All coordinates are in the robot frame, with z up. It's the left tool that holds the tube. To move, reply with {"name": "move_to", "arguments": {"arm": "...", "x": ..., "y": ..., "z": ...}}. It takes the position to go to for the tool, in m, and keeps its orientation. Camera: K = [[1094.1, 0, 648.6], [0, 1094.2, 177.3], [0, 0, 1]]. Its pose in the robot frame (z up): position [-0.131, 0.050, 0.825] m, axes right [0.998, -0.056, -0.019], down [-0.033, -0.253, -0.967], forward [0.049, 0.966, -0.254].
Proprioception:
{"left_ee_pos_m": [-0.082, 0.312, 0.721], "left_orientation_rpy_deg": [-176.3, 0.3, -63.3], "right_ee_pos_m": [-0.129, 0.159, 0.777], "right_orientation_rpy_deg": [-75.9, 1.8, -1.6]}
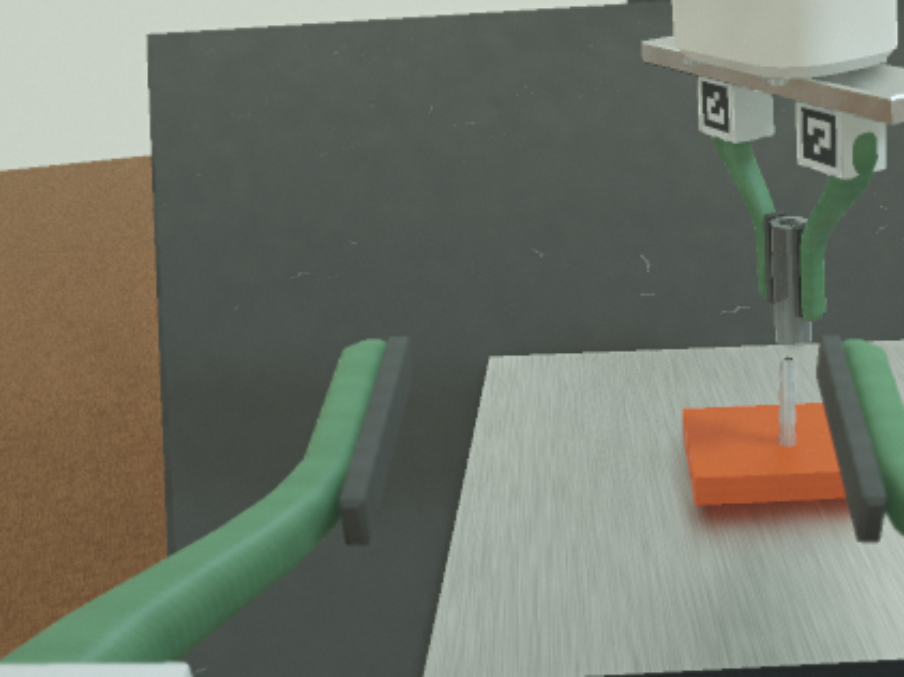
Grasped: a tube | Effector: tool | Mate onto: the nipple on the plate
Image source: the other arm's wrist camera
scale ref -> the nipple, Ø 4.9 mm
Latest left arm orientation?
[-176.3, 0.3, -63.3]
